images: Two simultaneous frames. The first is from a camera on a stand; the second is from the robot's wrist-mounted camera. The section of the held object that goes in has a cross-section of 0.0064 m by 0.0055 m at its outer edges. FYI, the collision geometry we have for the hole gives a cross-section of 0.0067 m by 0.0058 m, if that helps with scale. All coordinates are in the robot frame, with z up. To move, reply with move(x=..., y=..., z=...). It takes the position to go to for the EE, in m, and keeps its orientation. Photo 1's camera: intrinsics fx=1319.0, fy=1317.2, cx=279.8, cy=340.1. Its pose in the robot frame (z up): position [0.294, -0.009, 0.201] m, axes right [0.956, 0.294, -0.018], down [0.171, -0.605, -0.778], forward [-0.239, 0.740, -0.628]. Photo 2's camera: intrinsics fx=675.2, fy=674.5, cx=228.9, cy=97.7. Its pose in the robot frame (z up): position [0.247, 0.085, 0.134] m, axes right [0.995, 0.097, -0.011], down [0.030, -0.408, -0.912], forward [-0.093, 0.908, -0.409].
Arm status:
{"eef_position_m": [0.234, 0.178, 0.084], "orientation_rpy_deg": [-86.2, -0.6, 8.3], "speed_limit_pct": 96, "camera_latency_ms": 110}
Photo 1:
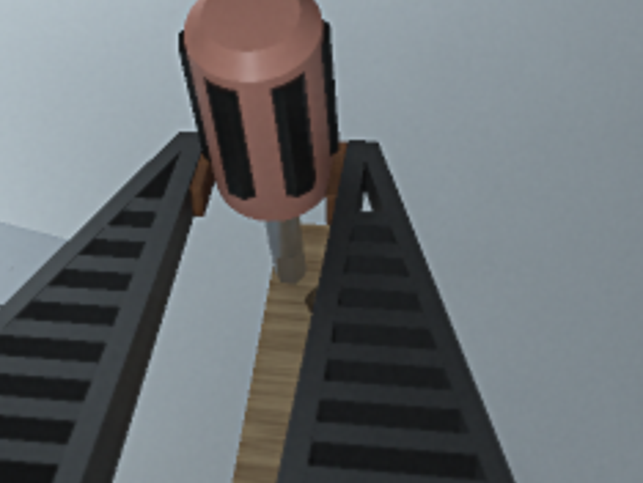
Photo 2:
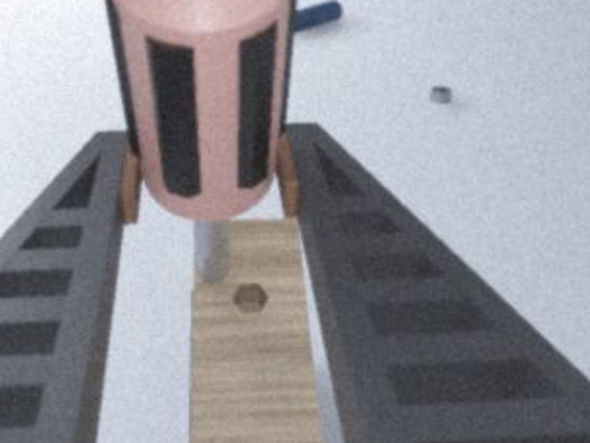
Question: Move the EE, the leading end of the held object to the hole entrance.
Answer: move(x=0.241, y=0.174, z=0.082)
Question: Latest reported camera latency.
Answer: 110 ms
